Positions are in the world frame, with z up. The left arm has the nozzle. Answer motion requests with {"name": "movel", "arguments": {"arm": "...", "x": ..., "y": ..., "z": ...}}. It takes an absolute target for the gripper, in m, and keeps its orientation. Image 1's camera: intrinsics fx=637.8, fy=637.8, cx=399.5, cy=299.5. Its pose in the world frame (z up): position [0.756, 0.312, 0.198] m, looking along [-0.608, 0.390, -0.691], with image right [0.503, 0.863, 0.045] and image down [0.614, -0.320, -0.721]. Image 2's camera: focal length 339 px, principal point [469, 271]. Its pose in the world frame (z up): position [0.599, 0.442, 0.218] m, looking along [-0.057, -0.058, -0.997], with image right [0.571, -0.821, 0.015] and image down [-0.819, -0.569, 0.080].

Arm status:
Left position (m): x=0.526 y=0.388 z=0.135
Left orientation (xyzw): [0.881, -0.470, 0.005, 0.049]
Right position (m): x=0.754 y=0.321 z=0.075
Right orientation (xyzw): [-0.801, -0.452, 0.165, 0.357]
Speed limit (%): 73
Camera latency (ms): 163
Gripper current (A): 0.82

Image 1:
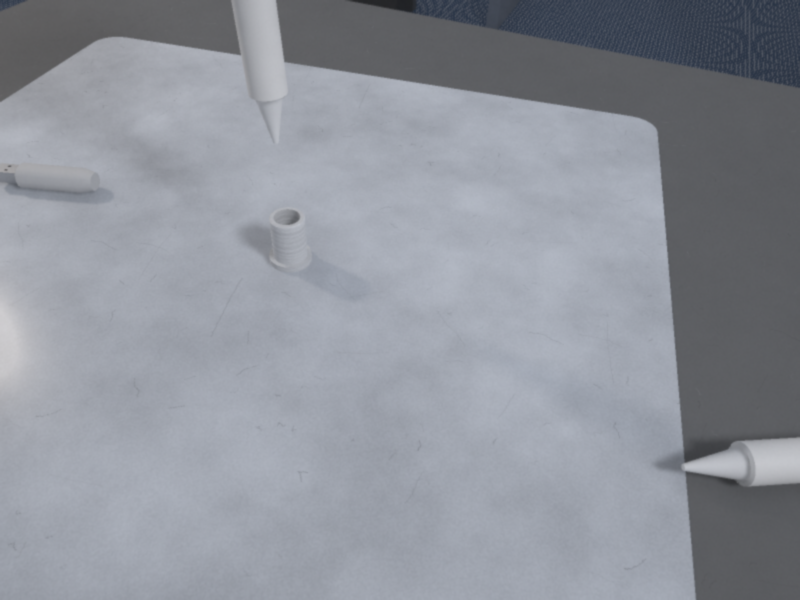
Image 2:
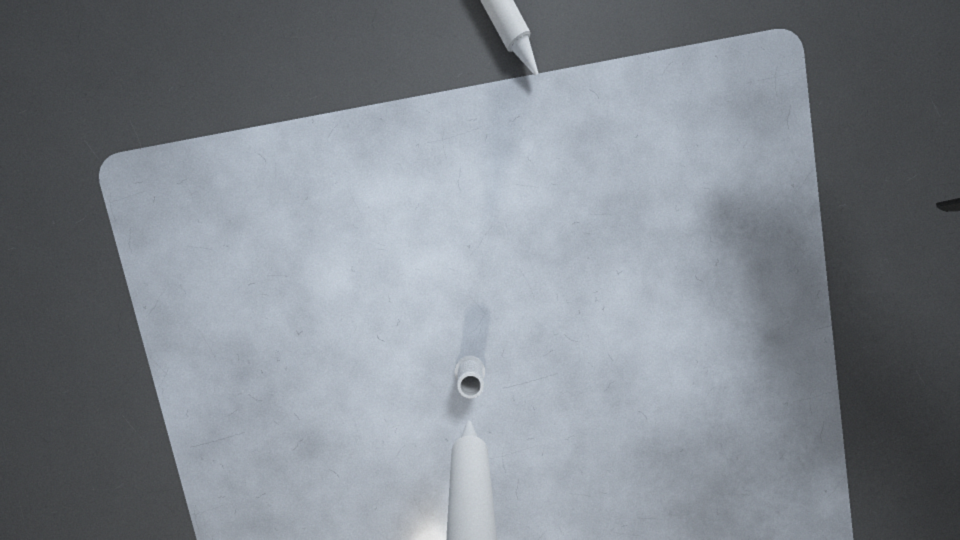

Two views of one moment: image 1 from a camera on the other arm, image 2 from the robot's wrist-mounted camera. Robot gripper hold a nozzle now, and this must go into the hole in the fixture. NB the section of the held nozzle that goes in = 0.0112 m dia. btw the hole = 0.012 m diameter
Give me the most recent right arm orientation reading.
[-0.801, -0.452, 0.165, 0.357]
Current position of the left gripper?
x=0.526 y=0.388 z=0.135
